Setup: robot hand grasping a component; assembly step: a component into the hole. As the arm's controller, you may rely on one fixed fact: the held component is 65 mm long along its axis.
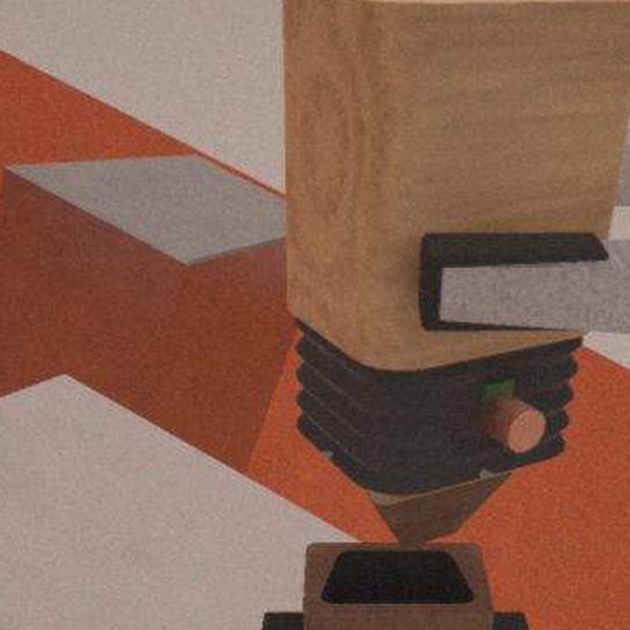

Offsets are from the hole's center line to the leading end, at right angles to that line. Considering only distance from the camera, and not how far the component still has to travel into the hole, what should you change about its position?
Move it closer to the camera
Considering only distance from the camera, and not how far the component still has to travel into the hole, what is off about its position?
It is too far from the camera
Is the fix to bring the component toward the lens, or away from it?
Toward the lens, 1 mm.
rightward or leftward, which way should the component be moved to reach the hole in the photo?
leftward
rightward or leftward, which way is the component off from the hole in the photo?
rightward
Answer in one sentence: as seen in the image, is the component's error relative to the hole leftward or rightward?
Its error is rightward.
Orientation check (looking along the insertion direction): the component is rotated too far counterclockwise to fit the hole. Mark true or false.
True
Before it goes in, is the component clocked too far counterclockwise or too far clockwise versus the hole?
counterclockwise
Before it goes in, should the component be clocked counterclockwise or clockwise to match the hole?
clockwise
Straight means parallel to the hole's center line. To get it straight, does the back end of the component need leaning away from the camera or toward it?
Toward the camera
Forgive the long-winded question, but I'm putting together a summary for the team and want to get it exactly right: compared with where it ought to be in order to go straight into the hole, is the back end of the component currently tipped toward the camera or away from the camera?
Away
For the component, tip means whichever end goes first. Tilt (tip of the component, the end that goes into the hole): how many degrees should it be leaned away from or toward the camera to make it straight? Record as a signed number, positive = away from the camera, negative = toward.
2°
